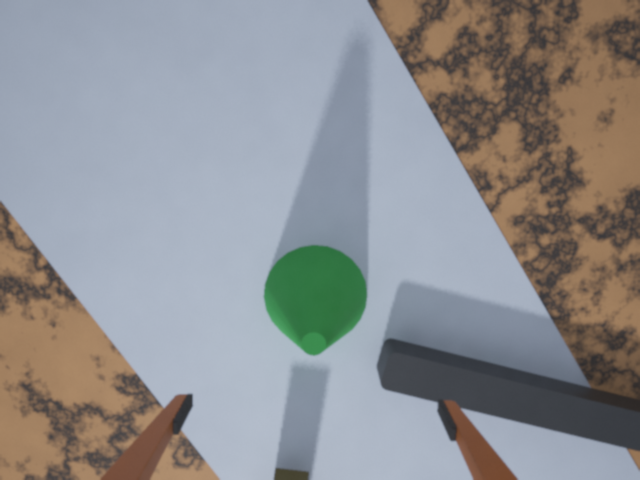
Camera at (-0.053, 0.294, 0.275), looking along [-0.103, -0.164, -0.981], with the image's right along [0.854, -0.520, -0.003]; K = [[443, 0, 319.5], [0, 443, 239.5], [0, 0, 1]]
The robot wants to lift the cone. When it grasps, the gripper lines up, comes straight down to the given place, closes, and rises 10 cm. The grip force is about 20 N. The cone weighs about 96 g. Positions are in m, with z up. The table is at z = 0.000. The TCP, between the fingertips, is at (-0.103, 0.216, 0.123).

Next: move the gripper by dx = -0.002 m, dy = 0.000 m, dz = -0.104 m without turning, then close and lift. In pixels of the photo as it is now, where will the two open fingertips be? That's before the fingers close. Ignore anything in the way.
(239, 307) and (390, 310)

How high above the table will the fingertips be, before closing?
0.019 m

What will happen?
It's held firmly, and lifts cleanly.
